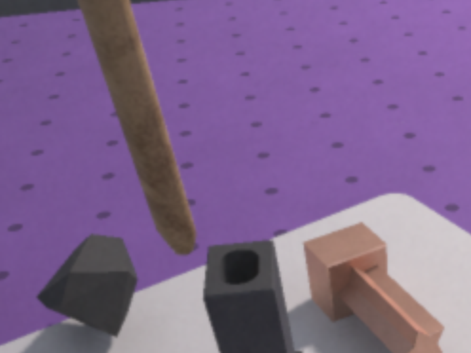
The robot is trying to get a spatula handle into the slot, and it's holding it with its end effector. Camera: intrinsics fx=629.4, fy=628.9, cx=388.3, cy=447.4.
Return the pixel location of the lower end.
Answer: (181, 247)

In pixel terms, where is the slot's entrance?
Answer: (239, 266)

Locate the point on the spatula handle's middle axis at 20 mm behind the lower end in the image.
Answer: (152, 155)

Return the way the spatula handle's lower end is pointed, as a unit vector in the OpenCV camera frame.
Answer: [0.03, 0.65, 0.76]

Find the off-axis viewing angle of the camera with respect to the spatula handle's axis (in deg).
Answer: 60.4

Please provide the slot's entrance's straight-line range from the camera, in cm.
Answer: 14.9 cm

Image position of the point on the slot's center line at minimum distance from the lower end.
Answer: (235, 247)

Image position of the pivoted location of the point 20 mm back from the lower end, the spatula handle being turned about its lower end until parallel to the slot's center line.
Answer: (152, 155)

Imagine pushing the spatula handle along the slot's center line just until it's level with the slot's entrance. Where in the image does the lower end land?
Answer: (187, 266)

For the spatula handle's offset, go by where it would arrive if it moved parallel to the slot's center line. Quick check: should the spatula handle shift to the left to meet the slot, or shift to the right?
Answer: It should shift to the right.

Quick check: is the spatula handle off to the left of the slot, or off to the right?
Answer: It's off to the left.

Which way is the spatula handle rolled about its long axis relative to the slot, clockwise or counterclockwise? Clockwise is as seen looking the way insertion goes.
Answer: Counterclockwise

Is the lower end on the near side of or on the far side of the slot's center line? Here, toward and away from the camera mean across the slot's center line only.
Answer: Far side

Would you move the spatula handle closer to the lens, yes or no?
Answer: Yes

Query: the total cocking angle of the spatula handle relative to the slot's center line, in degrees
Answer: 0.0
